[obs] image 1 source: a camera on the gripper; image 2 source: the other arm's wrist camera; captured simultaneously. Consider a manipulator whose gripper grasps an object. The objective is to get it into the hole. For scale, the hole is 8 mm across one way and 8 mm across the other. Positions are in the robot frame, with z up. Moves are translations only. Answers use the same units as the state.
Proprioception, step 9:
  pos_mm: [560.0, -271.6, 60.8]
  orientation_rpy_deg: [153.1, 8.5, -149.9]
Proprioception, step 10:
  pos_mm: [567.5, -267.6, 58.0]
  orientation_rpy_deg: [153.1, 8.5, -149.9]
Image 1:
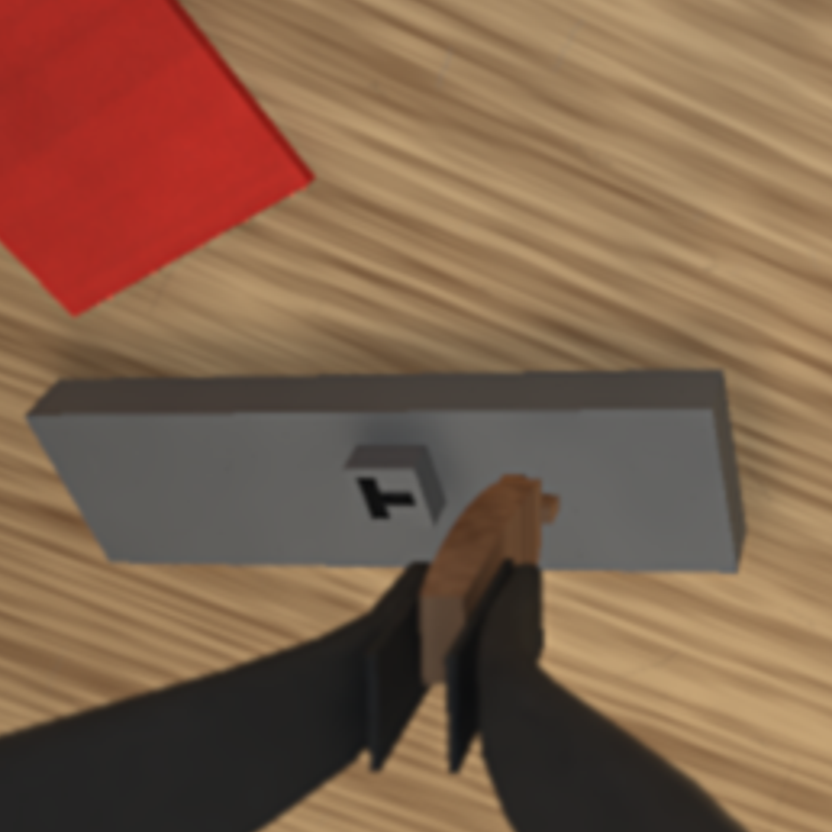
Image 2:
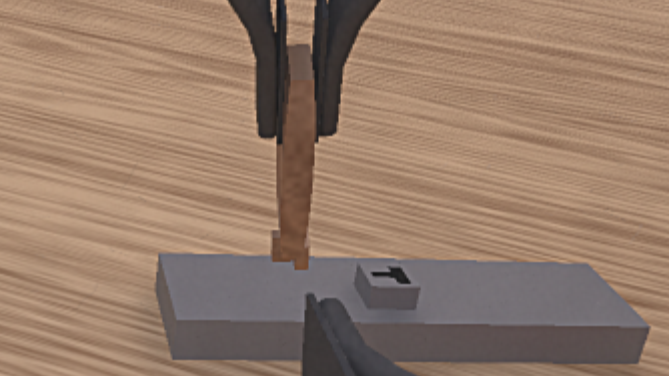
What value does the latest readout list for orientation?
[153.1, 8.5, -149.9]
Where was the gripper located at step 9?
[560.0, -271.6, 60.8]
